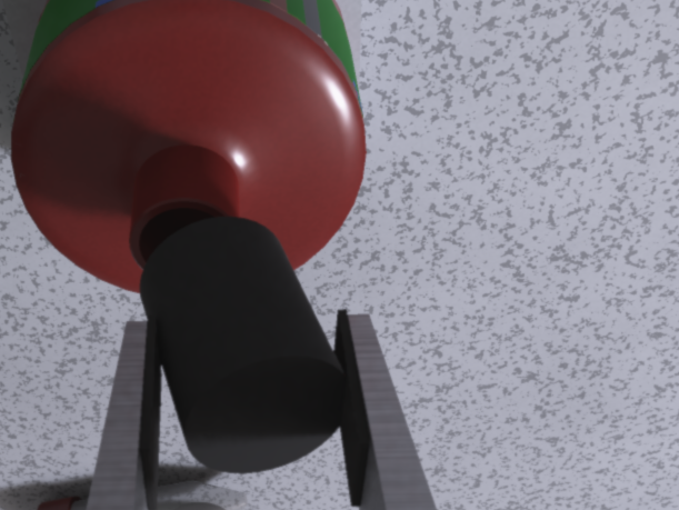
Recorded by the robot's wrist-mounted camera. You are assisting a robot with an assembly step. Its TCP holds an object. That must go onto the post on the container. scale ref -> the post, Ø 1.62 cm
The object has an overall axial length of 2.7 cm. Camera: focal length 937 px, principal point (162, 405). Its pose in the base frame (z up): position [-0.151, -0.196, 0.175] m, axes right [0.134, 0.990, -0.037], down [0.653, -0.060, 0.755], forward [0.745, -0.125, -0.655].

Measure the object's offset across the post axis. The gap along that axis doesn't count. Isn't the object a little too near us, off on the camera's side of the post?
No
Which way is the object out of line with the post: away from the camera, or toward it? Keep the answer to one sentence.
It is out of line away from the camera.
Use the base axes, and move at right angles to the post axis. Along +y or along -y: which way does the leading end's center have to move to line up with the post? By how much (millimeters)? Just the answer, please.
3.9 mm -y
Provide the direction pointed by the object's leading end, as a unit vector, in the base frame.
[-0.02, -0.25, -0.97]
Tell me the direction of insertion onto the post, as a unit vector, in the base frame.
[0.00, 0.00, -1.00]
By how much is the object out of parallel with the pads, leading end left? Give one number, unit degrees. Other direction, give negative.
14
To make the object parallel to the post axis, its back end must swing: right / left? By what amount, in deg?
15 degrees left
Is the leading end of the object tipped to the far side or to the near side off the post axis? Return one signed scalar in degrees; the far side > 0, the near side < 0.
1
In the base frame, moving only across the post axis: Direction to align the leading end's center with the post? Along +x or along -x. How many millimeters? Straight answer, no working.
1.5 mm -x
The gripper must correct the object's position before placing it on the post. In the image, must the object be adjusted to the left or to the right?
To the left
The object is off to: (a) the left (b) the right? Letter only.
b
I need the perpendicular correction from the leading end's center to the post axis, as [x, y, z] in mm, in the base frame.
[-1.5, -3.9, 0.0]
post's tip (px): (184, 245)
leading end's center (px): (212, 277)
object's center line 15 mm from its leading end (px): (241, 350)
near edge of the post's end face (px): (184, 199)
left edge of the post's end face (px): (129, 244)
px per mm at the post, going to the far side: 5.4
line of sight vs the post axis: 39 degrees
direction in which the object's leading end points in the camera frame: [-0.22, -0.73, 0.65]
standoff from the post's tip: 5.8 mm
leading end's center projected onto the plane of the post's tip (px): (212, 250)
